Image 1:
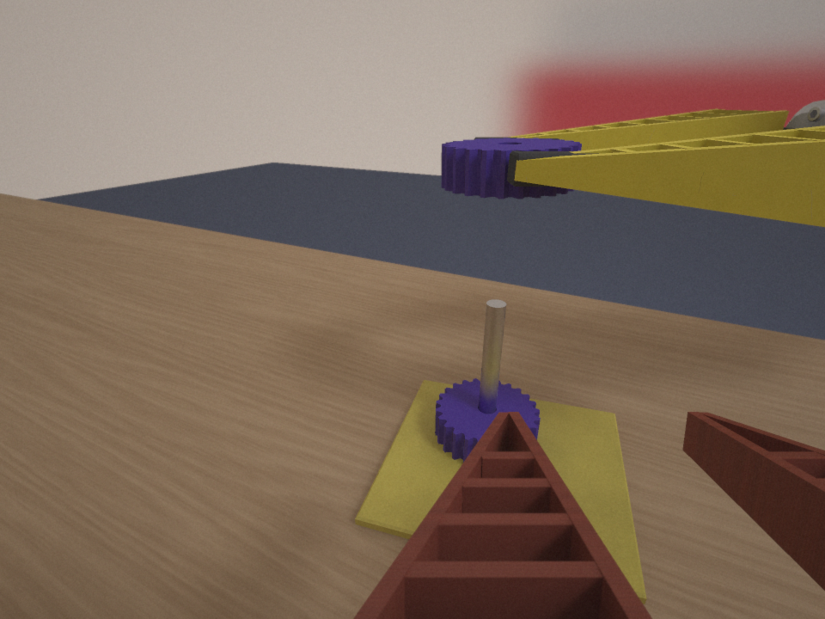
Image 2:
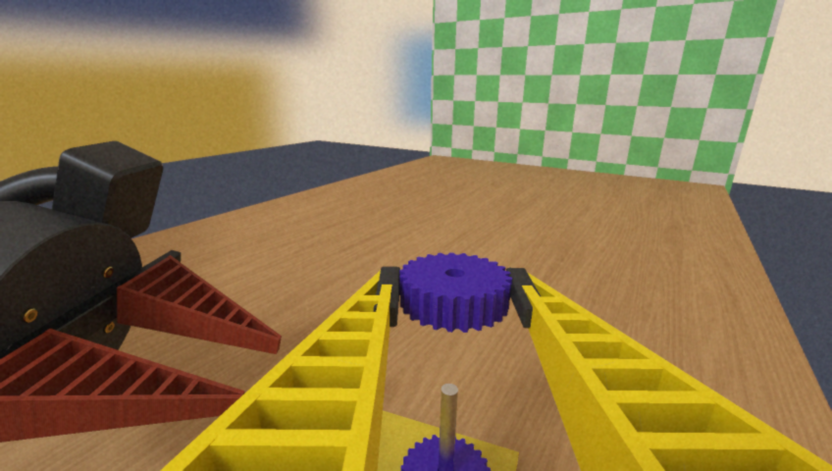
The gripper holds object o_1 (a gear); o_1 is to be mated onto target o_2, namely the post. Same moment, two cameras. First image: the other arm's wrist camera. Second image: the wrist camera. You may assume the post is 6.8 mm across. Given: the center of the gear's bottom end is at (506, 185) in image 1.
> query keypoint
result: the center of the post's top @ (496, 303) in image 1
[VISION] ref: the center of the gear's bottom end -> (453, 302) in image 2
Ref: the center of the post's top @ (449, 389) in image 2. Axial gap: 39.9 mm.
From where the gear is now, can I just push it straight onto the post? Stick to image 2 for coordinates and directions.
Yes. It's lined up and straight, so guide it straight on.
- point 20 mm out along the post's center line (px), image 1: (501, 247)
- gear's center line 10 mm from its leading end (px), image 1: (509, 151)
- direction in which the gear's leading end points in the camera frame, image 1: [0.02, 0.90, 0.43]
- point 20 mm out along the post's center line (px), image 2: (451, 347)
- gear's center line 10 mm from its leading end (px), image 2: (454, 278)
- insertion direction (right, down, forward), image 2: [-0.01, 0.94, 0.35]
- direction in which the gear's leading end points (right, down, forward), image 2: [-0.01, 0.95, 0.33]
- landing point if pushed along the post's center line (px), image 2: (449, 389)
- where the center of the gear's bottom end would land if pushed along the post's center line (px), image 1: (496, 303)
